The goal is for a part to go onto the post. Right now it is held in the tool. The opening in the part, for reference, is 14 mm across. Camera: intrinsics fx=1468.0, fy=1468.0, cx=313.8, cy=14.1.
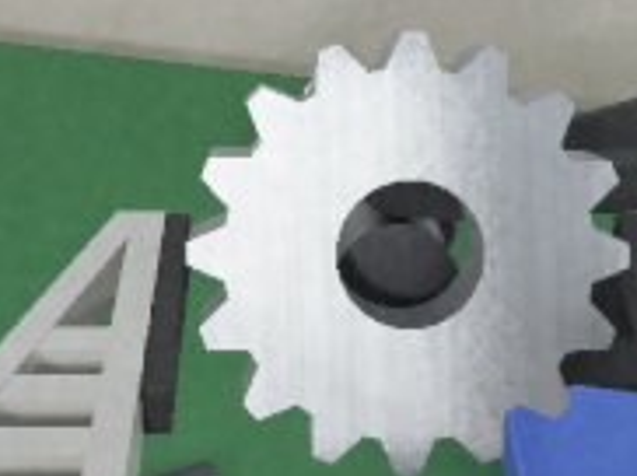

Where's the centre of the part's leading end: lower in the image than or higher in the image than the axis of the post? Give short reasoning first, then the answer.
Leading end at (398,238), post at (397,287)
Gap along the axis ≈ 3.0 mm
Pushed straight on, it lands at (397,232)
Its miss has a component of 55.1 px up in the image
Scale that way ≈ 9.69 px/mm
Offset = 55.1 / 9.69 = 5.7 mm
So: Higher
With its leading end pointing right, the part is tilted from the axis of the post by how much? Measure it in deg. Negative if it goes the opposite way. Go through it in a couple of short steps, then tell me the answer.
Leading end at (398,238)
10 mm back along its center line: (410,254)
If it were straight, that would be at (406,259)
The difference has a component of 4.2 px right
At about 10.71 px/mm, that's 4.2 / 10.71 = 0.4 mm
Its back end leans asin(0.4 / 10) = 2° that way, so its leading end points left
So: -2
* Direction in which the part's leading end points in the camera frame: [-0.05, 0.00, 1.00]
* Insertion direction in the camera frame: [-0.01, -0.05, 1.00]
